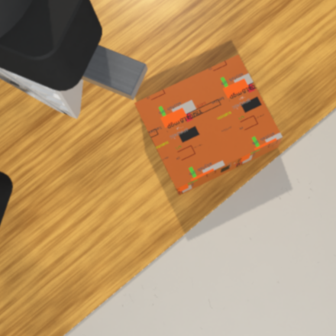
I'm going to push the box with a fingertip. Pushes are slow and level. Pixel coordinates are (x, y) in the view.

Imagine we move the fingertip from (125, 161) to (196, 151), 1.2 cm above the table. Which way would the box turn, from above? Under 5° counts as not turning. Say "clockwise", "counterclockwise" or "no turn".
counterclockwise

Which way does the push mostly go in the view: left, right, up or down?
right
